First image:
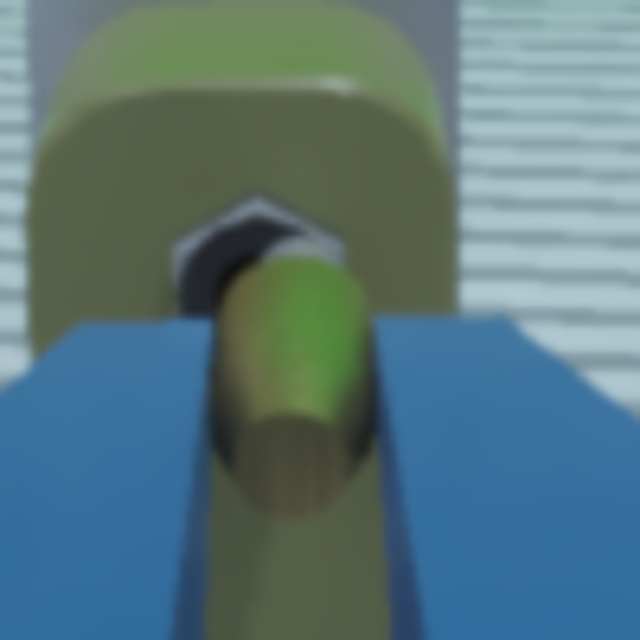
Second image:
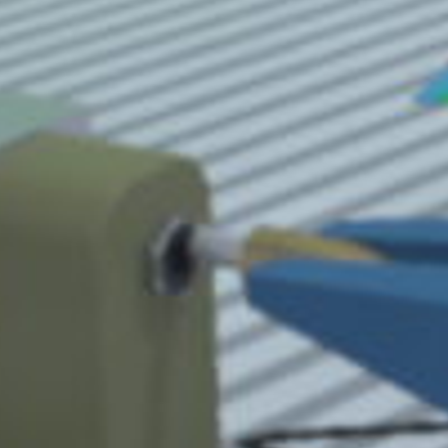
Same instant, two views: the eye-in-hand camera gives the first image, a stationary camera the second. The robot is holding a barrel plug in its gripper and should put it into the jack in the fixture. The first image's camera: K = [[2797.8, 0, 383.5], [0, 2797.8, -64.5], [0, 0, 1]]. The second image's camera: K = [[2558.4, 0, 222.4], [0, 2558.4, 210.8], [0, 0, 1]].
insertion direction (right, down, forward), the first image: [-0.04, -0.20, 0.98]
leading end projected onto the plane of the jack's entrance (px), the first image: (298, 268)
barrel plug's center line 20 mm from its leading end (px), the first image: (294, 379)
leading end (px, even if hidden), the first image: (298, 273)

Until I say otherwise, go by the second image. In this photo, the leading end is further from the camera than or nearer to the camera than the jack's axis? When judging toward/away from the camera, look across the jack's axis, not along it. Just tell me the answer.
further

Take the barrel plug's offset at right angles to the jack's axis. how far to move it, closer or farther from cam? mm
closer, 1.6 mm

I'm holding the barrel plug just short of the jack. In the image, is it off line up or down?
up
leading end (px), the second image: (196, 243)
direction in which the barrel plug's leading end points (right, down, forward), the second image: [-0.81, -0.17, 0.56]
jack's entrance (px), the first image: (259, 295)
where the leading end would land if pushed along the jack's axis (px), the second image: (190, 241)
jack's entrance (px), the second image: (180, 258)
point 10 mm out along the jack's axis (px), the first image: (258, 346)
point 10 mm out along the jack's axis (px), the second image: (236, 270)
